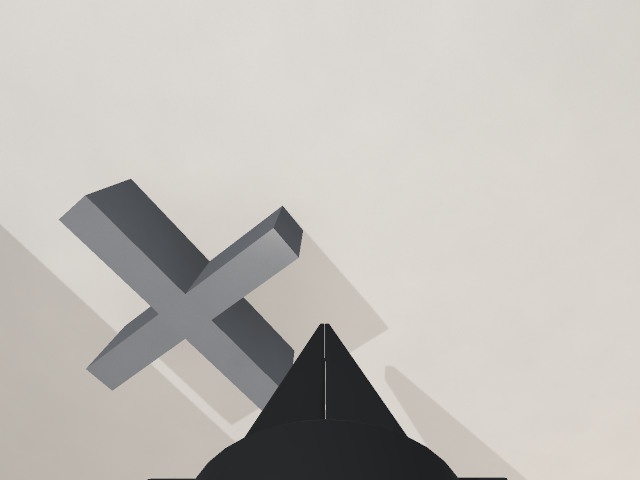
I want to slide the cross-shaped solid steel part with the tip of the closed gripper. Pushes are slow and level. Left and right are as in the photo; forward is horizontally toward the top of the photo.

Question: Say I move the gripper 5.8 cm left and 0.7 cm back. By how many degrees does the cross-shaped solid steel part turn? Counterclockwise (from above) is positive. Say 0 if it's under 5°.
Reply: -20

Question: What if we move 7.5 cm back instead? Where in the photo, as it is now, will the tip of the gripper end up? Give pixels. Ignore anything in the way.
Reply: (324, 451)

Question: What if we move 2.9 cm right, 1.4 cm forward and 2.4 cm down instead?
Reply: (380, 280)
